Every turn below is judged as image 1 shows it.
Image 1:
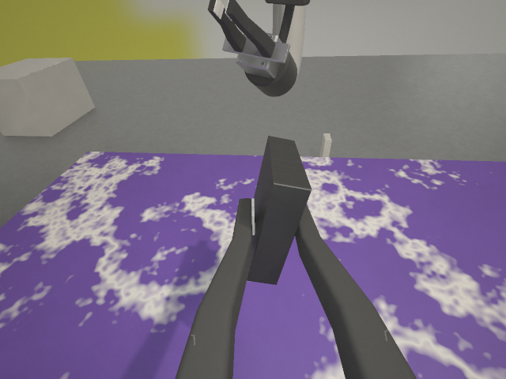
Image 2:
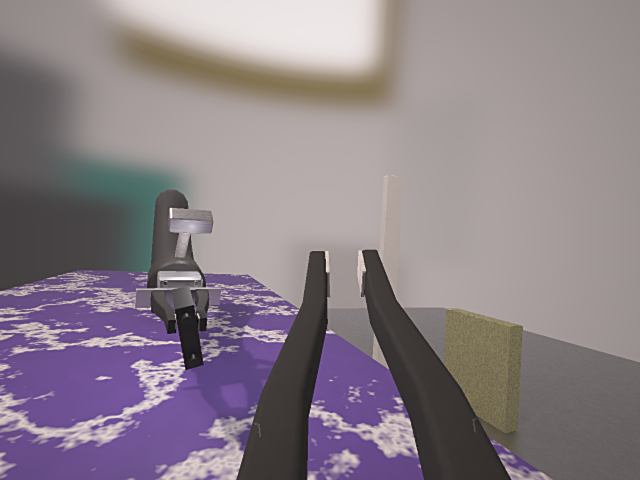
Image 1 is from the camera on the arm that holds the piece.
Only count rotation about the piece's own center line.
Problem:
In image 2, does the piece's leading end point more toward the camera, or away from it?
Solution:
toward
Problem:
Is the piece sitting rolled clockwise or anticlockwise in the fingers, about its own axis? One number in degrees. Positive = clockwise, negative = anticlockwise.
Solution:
12
